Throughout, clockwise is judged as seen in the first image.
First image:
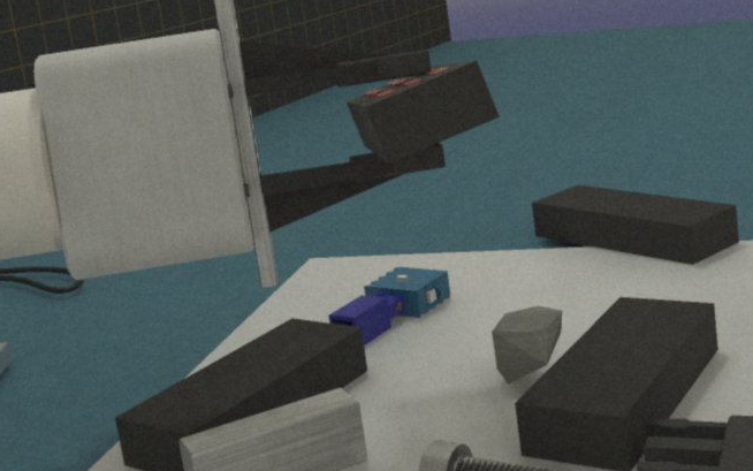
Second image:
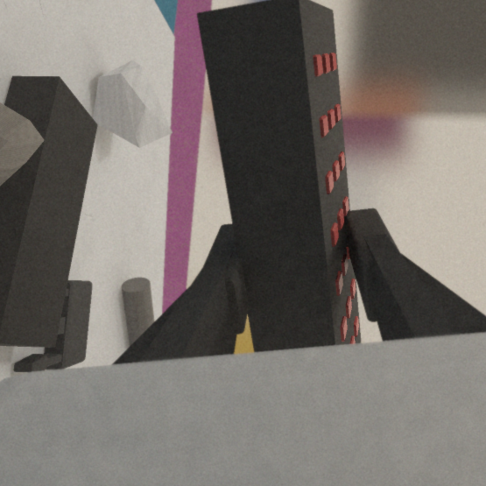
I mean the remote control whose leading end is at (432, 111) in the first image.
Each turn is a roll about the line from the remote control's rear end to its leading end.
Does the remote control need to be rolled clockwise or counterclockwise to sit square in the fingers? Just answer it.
clockwise
